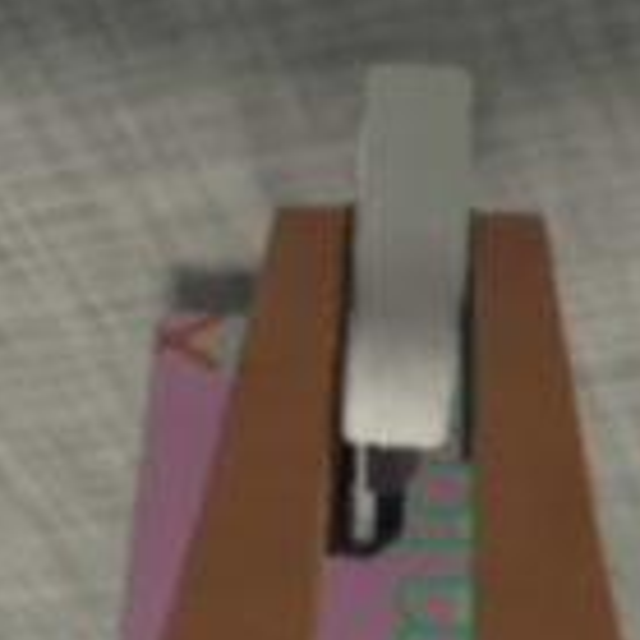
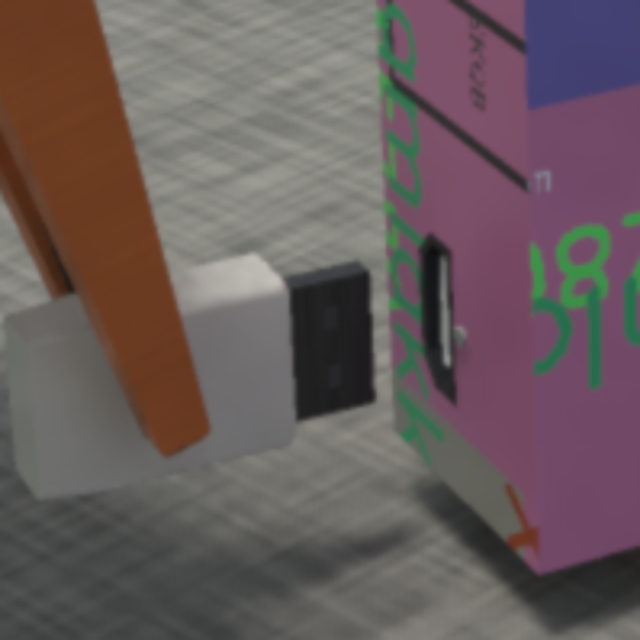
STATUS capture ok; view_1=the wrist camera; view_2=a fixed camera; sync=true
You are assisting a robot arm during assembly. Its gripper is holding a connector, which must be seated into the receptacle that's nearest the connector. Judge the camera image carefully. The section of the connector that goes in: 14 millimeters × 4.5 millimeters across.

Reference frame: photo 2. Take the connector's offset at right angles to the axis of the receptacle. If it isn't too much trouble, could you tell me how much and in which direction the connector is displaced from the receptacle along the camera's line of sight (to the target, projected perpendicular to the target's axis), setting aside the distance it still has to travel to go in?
2.2 mm away from the camera
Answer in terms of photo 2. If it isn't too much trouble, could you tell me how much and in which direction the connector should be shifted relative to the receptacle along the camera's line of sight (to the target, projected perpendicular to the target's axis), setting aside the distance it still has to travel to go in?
2.2 mm toward the camera
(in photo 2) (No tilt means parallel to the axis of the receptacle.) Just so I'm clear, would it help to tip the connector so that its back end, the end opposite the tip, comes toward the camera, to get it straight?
Yes
